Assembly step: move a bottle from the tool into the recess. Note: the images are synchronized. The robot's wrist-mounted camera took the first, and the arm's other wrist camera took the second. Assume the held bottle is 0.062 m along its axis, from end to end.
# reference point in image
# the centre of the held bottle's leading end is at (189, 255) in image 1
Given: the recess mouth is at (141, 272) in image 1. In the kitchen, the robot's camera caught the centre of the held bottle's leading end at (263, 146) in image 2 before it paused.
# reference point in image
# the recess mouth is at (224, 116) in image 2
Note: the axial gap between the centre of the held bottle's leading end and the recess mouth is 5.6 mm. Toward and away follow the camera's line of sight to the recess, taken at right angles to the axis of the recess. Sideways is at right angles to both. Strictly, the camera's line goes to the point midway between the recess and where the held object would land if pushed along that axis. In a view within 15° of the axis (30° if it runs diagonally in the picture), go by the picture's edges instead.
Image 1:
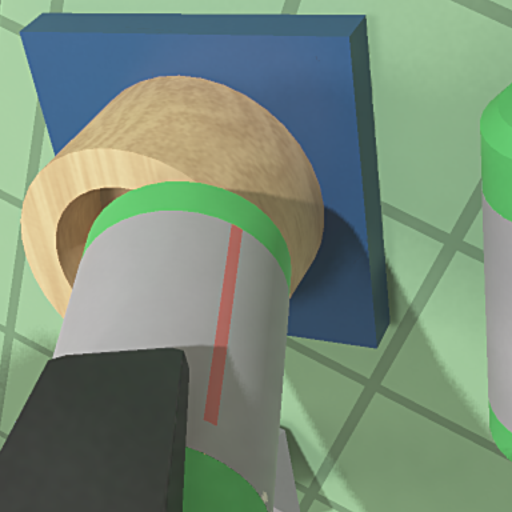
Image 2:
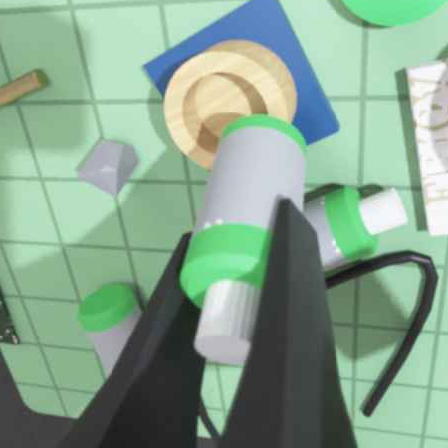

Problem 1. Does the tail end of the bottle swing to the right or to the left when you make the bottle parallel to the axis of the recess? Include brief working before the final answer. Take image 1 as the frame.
Leading end at (189, 255)
10 mm back along its center line: (179, 310)
If it were straight, that would be at (152, 303)
The difference has a component of 25.3 px to the right
At about 8.67 px/mm, that's 25.3 / 8.67 = 2.9 mm
Its tail end leans asin(2.9 / 10) = 17° that way, so its leading end points to the left
Answer: Left
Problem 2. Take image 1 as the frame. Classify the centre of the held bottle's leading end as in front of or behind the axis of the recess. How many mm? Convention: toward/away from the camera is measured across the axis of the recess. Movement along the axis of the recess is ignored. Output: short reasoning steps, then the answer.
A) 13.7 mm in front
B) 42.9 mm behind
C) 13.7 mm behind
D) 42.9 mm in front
Image 1: leading end at (189, 255), recess at (141, 272)
Image 2: leading end at (263, 146), recess at (224, 116)
Let g be the gap along the axis, d the offset away from image 1's camera, and s the offset to the right in image 1
s ≈ 3.5 mm
In image 1 it looks -5.3 mm out along the axis: 0.73 g + 0.68 d - 0.01 s = -5.3
In image 2 it looks 13.7 mm across the axis (right is positive): -0.88 d + 0.48 s = 13.7
Solving: g = 5.5 mm, d = -13.7 mm
Answer: A
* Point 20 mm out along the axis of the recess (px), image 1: (66, 366)
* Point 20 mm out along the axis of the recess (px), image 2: (204, 140)
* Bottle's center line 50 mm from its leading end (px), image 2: (235, 298)
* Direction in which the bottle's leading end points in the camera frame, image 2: [0.12, -0.71, 0.69]
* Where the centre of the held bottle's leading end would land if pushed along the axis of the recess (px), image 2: (266, 139)
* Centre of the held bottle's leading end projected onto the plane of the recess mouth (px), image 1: (208, 230)
